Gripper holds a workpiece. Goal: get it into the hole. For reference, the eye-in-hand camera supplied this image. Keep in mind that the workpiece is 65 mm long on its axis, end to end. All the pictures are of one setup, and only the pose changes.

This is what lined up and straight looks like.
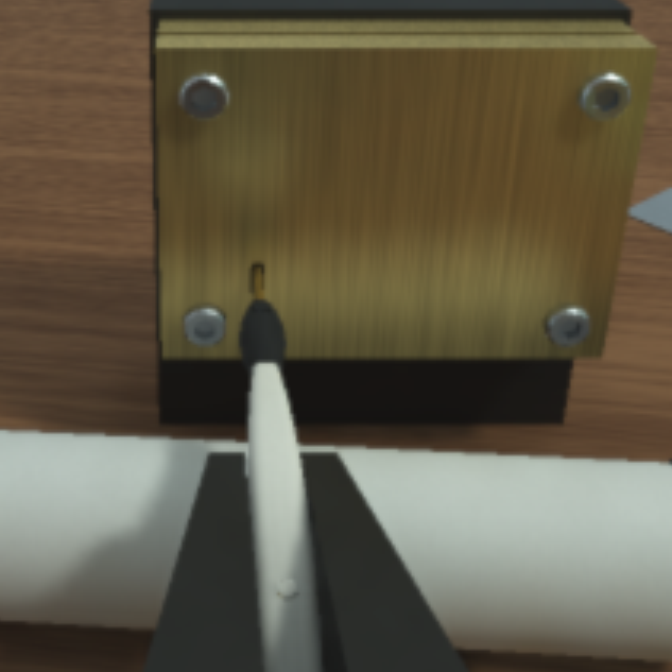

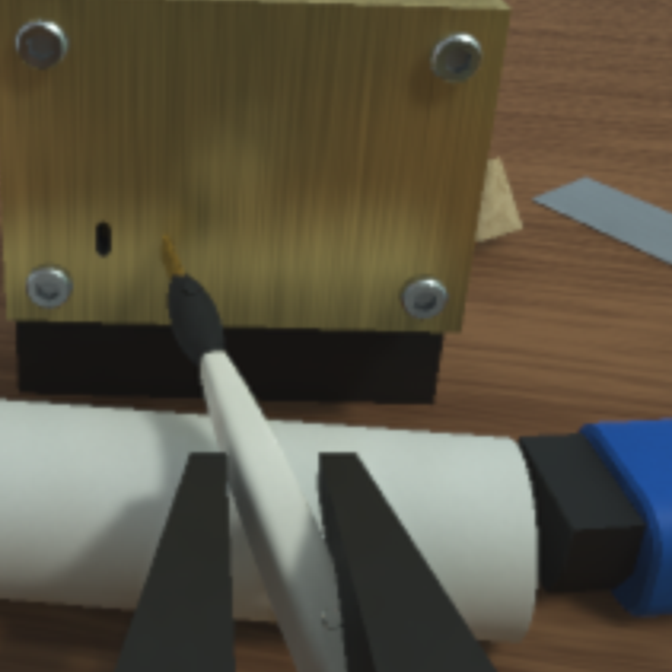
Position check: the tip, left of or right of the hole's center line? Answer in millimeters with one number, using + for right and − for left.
7.4

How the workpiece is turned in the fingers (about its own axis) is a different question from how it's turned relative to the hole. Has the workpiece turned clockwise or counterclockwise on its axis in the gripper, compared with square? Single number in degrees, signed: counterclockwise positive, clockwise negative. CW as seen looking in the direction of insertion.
-5
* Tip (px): (165, 246)
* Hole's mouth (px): (103, 239)
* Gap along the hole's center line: 0.6 mm

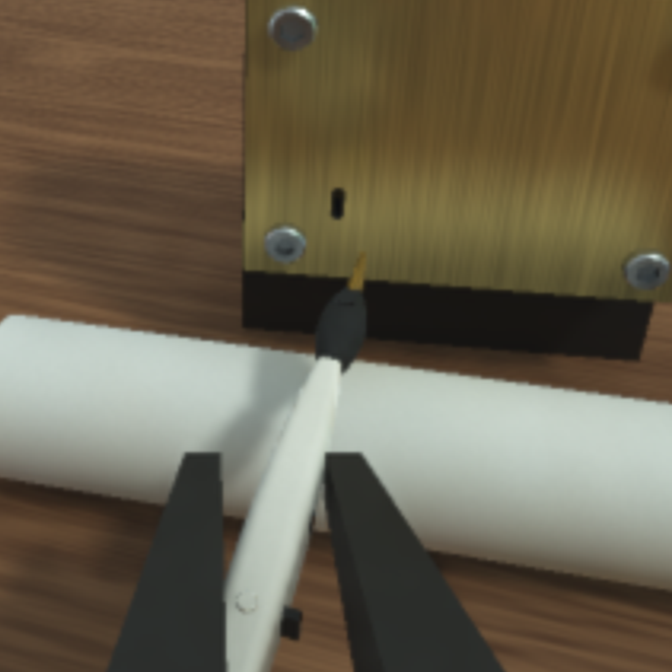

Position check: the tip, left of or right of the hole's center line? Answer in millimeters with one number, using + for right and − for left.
3.1

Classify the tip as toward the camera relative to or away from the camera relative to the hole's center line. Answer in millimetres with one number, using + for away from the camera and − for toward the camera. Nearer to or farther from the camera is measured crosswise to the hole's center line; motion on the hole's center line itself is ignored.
2.2
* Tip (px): (362, 264)
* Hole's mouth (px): (337, 203)
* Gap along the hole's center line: 9.6 mm
